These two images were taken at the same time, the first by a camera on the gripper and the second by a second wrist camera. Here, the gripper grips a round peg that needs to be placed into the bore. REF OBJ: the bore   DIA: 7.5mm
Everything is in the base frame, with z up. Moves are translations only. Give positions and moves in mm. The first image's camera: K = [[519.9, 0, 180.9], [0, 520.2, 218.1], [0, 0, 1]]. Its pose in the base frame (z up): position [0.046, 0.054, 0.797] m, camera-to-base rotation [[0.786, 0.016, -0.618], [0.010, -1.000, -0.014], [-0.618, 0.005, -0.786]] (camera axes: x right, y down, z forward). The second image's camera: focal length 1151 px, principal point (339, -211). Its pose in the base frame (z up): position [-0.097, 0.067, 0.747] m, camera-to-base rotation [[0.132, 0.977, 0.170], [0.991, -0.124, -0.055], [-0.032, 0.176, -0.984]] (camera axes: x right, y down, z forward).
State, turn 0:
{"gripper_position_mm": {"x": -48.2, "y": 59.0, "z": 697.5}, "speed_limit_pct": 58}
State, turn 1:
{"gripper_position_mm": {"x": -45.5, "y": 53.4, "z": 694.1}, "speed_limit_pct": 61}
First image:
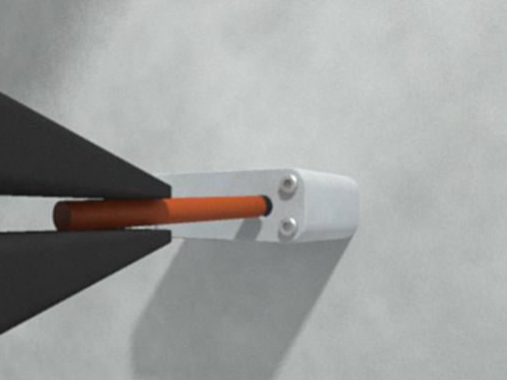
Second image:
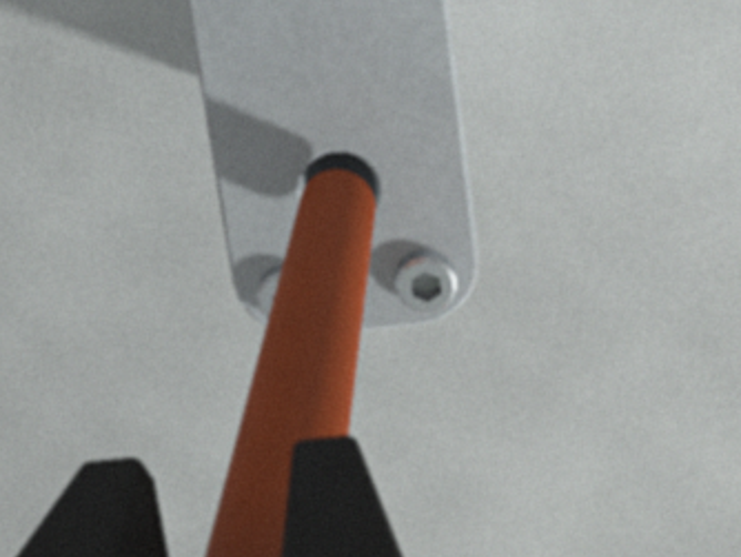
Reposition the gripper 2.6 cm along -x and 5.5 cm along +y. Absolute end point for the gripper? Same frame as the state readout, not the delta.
{"x": -71.5, "y": 108.4, "z": 694.1}
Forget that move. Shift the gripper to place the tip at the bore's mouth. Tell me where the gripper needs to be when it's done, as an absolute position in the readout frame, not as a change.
{"x": -45.4, "y": 53.4, "z": 690.8}
